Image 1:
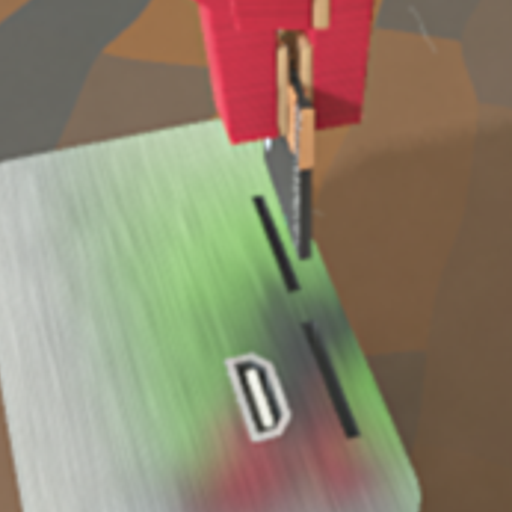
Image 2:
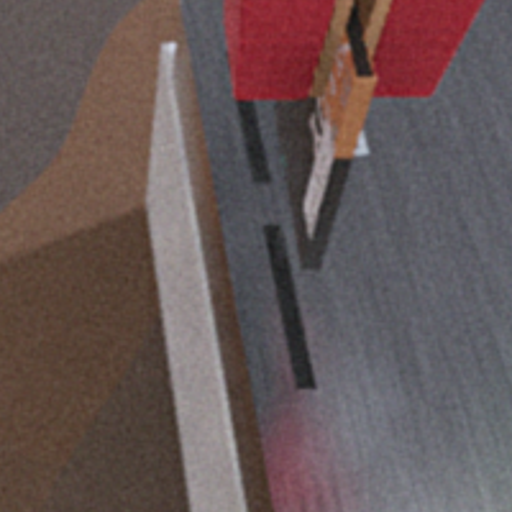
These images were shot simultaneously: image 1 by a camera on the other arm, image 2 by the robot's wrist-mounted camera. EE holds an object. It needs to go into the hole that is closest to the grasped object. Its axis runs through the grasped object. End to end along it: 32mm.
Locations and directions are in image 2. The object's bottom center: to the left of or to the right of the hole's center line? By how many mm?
Left, 3 mm
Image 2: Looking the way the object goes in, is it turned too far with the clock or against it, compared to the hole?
With it
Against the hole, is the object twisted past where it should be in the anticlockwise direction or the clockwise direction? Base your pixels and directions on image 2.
clockwise
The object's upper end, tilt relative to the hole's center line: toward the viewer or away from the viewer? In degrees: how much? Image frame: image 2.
0.0 degrees
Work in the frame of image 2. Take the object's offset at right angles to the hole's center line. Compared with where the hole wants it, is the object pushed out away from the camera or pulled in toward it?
Pushed out
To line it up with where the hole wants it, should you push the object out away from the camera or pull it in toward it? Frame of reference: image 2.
Pull in
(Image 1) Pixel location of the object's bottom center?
[286, 209]
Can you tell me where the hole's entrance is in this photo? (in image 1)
[275, 241]
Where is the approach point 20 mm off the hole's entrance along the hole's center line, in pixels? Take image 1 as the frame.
[274, 159]
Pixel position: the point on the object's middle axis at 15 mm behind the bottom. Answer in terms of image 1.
[286, 142]
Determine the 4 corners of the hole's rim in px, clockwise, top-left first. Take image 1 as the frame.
[250, 196], [263, 194], [302, 289], [288, 293]
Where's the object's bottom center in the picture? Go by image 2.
[295, 187]
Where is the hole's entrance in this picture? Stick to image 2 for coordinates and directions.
[288, 303]
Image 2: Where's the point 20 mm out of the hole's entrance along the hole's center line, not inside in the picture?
[314, 207]
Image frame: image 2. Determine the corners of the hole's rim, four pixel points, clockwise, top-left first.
[261, 225], [280, 223], [317, 388], [296, 389]
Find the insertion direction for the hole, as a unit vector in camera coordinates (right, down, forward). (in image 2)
[0.00, 0.60, 0.80]
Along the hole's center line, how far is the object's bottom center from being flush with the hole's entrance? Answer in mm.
15 mm
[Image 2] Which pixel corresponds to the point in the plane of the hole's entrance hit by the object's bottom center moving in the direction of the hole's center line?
[277, 258]
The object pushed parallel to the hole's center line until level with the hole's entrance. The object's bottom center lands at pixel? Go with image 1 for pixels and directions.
[287, 268]
